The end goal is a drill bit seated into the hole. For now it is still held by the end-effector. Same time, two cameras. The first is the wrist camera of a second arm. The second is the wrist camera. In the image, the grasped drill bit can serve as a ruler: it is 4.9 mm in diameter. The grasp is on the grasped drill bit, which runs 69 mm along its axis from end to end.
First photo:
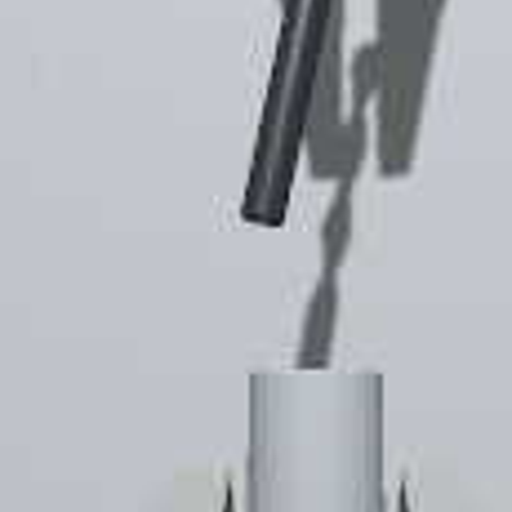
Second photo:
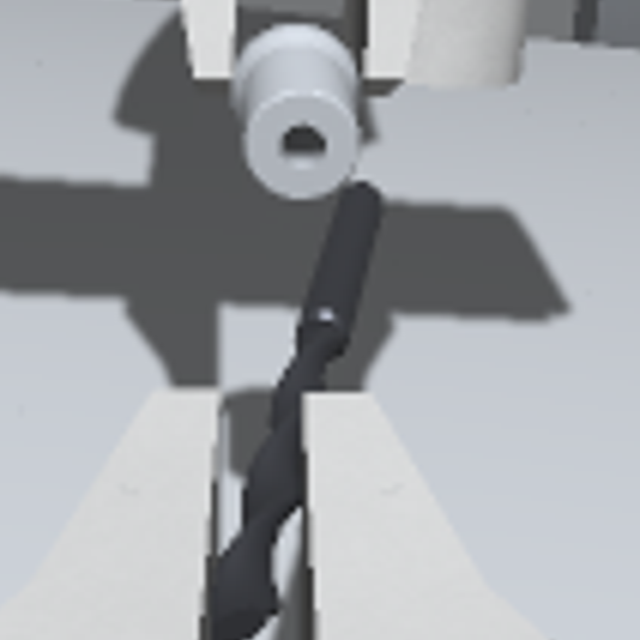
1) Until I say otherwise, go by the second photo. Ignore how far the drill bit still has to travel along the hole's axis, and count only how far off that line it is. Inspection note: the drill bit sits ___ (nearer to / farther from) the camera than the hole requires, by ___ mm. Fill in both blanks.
Farther from, 1.3 mm
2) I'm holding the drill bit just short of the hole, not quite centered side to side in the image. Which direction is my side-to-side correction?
Leftward.
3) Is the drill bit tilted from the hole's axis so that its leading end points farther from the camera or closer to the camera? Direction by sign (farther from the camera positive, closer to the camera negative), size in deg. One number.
2
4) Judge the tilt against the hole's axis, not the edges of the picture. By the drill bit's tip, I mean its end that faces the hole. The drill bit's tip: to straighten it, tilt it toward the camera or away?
Toward, by 2°.
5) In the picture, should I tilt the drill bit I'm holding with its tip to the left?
Yes
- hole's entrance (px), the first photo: (315, 369)
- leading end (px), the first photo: (261, 223)
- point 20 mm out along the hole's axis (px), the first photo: (315, 178)
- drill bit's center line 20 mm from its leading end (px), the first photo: (298, 46)
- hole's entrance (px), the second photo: (302, 146)
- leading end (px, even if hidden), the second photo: (362, 200)
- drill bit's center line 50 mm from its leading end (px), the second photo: (285, 458)
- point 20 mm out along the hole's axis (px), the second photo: (311, 216)
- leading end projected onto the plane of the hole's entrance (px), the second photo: (351, 149)
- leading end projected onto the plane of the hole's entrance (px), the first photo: (260, 369)
